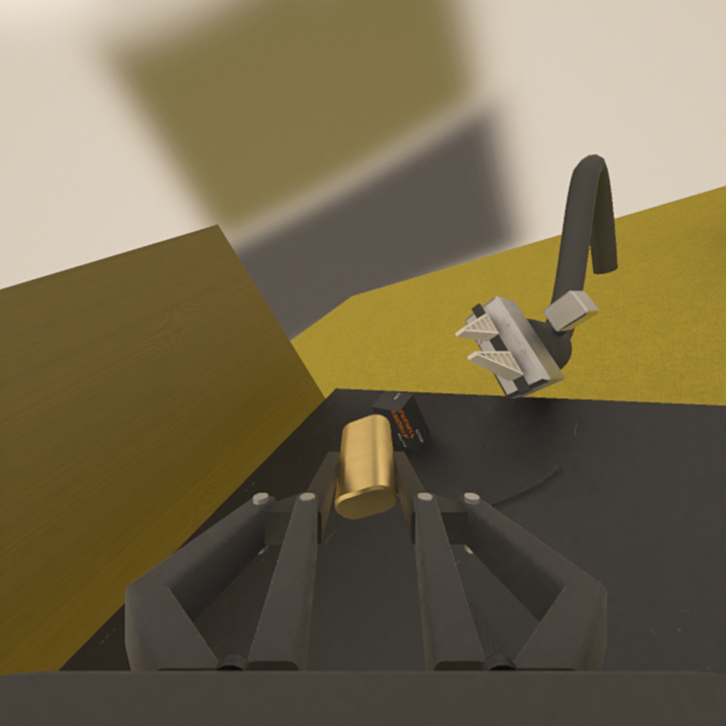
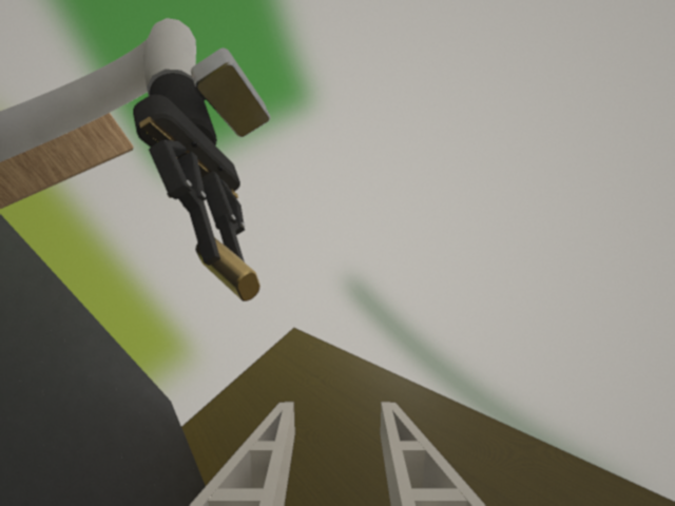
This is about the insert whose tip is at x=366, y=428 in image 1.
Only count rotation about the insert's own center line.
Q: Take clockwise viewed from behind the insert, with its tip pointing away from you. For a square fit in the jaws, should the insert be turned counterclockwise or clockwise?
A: clockwise
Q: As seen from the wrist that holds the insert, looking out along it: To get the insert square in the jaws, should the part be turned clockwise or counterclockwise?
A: clockwise
